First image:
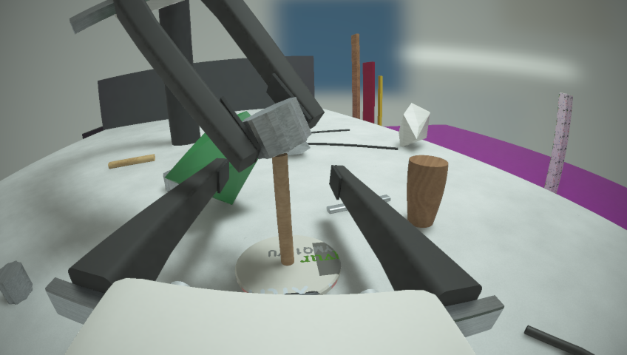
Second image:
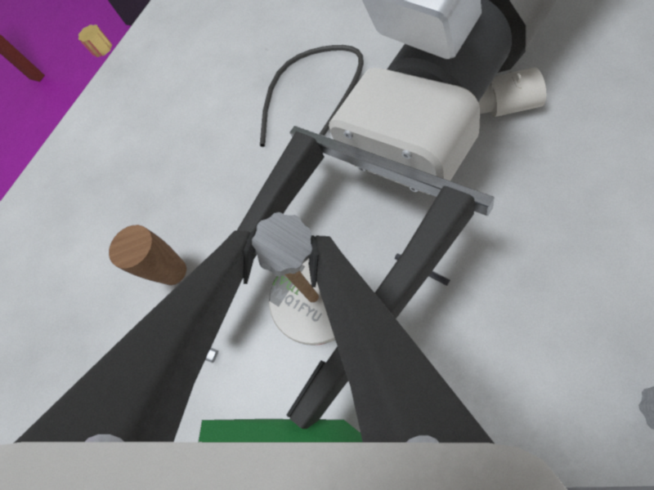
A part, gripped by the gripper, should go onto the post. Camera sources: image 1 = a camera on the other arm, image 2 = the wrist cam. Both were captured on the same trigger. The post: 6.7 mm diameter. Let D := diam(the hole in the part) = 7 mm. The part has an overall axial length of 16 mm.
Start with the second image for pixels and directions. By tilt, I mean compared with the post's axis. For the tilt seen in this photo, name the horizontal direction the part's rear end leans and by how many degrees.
Right, 18°

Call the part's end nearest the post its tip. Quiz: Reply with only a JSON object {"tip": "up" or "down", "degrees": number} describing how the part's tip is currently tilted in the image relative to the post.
{"tip": "up", "degrees": 11}

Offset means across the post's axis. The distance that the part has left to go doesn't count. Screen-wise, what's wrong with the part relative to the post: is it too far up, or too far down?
It's too far up on the screen.

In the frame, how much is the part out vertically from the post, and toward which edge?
4.7 mm, toward the top edge
